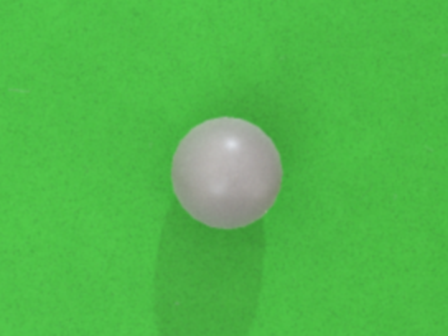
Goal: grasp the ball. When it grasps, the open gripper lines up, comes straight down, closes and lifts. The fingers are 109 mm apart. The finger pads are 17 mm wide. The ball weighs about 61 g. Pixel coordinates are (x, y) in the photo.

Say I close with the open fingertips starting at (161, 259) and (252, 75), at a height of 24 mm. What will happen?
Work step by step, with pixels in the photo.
Way in: clear.
The fingers overlap it by 34 mm from their tips.
Width at the pads: 57 mm
Once gripped, the pads press on it head-on.
Weight: about 61 g
Center of mass: (226, 172), 10 mm horizontally from the middle of where it's gripped
The pads can hold that.
Answer: It's held firmly, and lifts cleanly.
